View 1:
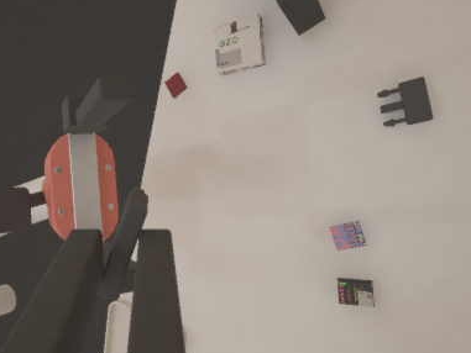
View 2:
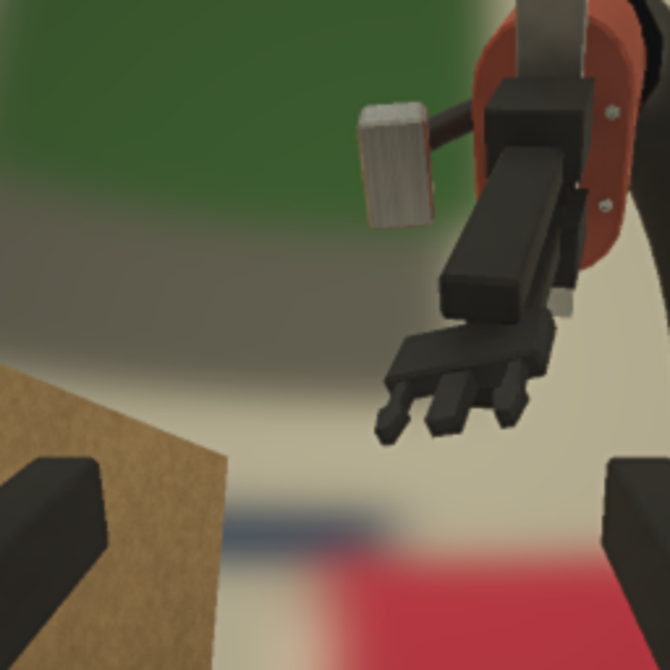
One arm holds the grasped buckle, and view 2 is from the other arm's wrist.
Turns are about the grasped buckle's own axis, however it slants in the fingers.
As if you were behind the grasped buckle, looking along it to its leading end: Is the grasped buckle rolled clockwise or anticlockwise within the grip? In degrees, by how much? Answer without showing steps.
19° clockwise
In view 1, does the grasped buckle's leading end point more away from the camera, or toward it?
away
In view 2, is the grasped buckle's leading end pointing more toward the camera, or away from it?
toward
